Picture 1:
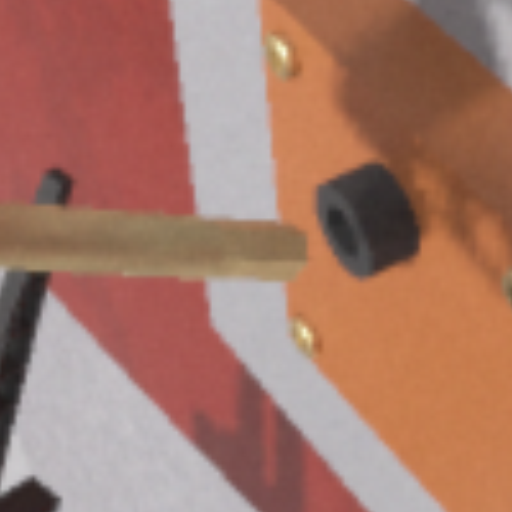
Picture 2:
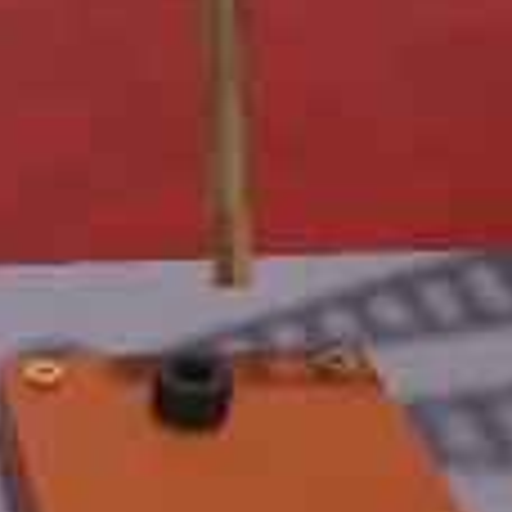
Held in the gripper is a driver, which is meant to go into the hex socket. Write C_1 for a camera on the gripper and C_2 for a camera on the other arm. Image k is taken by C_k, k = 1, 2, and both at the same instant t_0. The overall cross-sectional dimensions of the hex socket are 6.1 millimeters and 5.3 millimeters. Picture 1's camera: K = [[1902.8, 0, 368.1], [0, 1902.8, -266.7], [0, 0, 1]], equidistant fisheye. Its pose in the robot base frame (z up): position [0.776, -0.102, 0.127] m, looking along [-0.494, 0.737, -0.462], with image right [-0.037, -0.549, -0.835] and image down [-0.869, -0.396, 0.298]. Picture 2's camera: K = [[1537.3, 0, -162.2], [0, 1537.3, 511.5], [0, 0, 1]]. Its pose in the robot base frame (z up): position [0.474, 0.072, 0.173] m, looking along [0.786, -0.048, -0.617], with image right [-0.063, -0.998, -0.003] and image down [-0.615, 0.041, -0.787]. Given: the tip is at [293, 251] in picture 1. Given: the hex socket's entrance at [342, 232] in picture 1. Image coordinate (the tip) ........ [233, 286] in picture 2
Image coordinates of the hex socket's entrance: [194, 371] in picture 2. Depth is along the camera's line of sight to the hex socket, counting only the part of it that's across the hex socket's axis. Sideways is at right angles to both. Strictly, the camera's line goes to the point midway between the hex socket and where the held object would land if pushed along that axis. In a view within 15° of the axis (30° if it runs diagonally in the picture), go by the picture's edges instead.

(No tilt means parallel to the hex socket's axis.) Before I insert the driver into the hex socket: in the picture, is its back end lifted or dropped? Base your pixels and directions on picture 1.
Lifted
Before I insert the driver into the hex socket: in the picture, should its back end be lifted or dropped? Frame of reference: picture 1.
Dropped
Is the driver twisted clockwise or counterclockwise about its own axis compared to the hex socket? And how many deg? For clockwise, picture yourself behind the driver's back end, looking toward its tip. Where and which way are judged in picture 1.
Can't tell exactly from this view: somewhere between 21° clockwise and 19° counterclockwise. A closer look or another angle would help.
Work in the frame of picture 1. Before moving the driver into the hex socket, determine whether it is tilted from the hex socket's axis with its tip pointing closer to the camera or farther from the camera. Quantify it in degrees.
farther, 23°
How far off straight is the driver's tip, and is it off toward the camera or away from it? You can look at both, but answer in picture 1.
23°, away from the camera
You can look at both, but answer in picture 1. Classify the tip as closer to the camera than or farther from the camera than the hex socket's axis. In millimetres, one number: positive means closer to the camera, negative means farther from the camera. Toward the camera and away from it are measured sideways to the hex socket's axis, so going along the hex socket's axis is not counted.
9
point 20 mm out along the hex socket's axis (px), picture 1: [162, 316]
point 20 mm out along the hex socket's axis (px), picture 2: [216, 237]
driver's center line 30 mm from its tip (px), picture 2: [223, 56]
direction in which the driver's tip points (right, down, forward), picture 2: [0.08, 0.99, 0.13]
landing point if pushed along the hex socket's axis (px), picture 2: [223, 342]
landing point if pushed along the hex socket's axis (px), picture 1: [372, 214]
